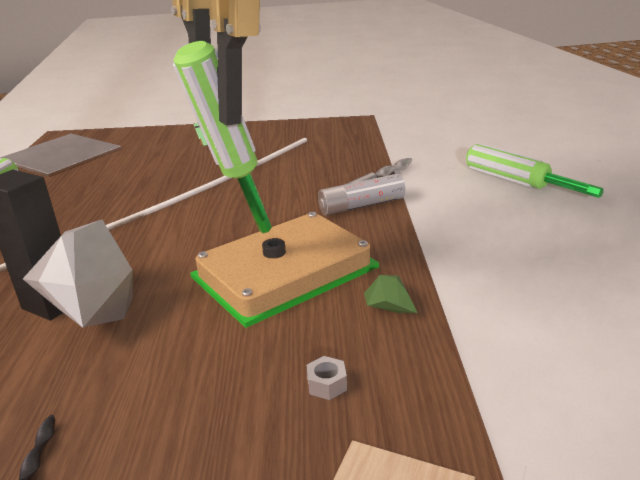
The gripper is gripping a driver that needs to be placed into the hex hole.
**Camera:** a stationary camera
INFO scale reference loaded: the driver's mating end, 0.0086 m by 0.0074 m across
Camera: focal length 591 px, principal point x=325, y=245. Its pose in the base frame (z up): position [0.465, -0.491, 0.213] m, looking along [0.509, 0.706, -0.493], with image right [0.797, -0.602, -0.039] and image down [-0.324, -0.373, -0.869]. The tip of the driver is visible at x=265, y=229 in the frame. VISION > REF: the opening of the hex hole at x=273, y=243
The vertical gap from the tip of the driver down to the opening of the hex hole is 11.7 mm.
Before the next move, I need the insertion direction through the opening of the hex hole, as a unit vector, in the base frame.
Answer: [0.00, 0.00, -1.00]

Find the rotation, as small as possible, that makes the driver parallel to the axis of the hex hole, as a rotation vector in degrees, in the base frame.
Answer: [-1, 16, 0]

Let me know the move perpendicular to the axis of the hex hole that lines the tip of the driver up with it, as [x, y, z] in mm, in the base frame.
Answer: [4.7, 0.1, 0.0]

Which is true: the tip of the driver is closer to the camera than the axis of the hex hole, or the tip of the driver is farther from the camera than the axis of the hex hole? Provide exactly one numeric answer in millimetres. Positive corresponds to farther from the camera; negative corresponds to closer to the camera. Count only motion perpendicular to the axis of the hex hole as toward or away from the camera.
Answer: -2.4

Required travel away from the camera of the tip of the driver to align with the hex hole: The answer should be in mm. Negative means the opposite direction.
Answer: 2.4

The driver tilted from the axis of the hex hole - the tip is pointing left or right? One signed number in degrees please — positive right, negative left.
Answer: 13

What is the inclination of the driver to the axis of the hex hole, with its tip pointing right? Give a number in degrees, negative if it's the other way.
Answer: 13

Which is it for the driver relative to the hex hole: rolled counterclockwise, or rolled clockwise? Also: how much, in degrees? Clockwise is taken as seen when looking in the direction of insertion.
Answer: Unclear from this view: somewhere between 7° clockwise and 28° counterclockwise. A closer look or another angle would help.

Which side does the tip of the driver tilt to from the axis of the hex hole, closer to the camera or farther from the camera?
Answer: Farther

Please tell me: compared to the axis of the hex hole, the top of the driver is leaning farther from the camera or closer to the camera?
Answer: Closer

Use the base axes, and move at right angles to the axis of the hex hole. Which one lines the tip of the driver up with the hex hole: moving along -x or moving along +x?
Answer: +x

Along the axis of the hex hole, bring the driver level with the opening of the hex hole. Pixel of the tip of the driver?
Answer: x=267, y=245

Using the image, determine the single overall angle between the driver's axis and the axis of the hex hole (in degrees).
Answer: 16°
